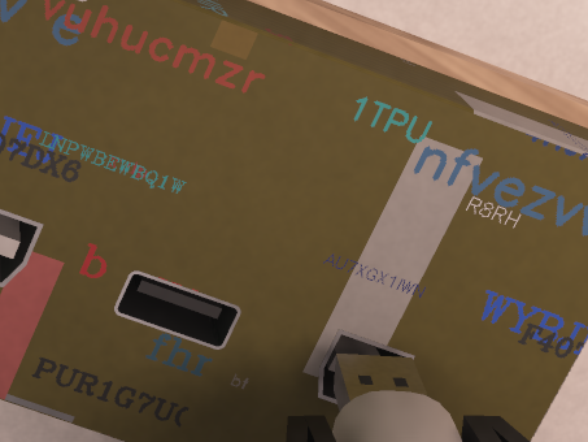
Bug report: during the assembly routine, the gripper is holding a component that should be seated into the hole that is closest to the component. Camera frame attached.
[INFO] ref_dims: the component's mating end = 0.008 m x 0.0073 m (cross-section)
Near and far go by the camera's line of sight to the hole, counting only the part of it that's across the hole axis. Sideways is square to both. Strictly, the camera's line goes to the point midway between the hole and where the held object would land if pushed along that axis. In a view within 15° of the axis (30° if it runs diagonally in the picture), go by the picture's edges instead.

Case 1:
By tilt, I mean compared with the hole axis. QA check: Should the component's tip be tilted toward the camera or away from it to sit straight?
The tip should be tilted 6° toward the camera.
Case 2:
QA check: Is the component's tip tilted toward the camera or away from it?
The tip is tilted 6° away from the camera.
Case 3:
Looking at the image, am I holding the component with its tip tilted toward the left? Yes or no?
No
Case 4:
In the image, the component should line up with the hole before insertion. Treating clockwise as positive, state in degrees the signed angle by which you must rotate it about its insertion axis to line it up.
+21°
